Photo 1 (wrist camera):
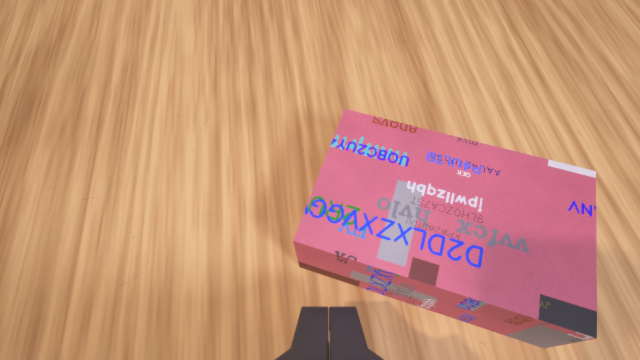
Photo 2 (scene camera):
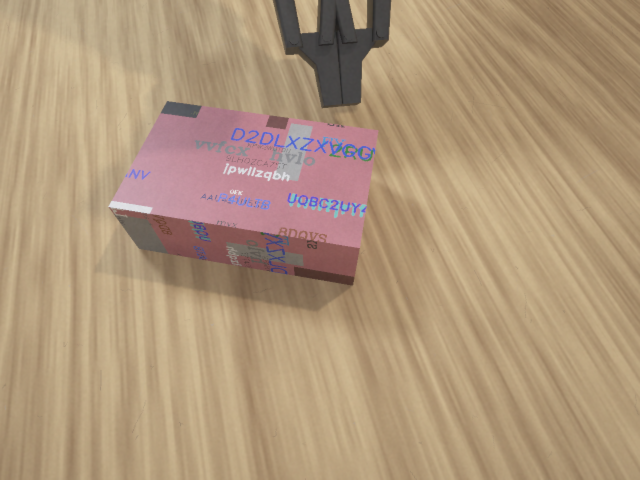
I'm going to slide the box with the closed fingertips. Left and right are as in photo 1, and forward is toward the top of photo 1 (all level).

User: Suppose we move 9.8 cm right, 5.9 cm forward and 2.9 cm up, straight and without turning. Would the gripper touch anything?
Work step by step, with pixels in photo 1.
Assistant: Path of the gripper's tip: [328, 321] to [617, 120]
Height above the table: 2.6 cm to 5.5 cm
After 2.2 cm, a finger hits the box at [411, 278].
Answer: Yes.
